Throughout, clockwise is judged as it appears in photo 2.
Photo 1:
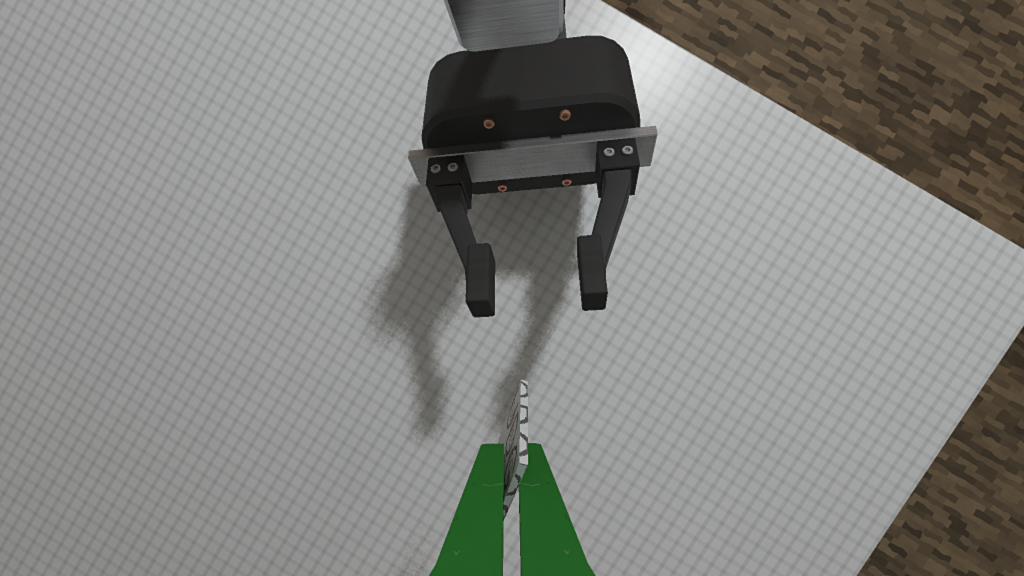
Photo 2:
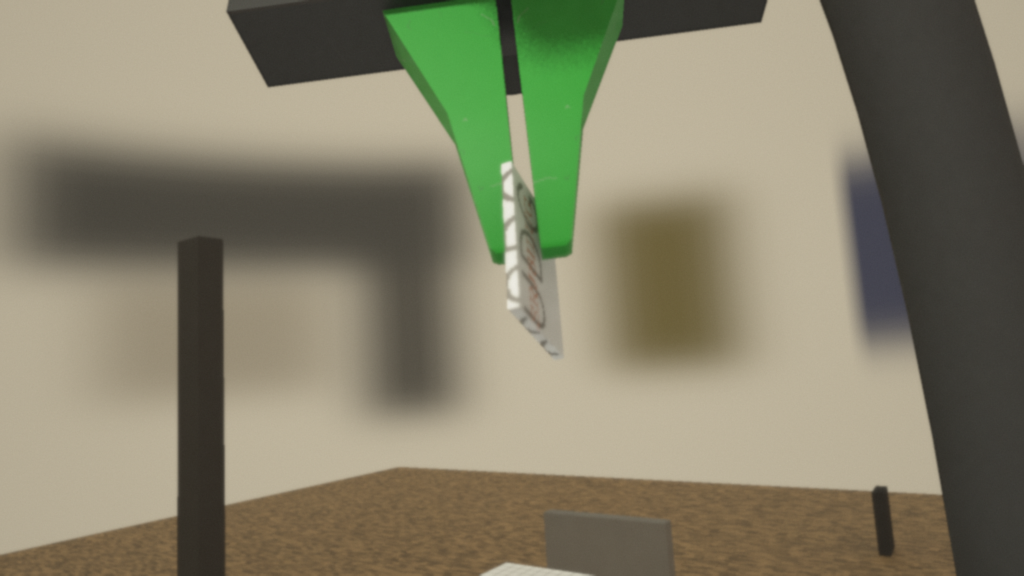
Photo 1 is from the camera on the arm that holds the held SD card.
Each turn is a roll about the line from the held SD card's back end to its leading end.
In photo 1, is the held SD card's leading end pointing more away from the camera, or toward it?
Away

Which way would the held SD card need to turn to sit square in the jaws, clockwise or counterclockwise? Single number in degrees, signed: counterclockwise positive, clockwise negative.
-17
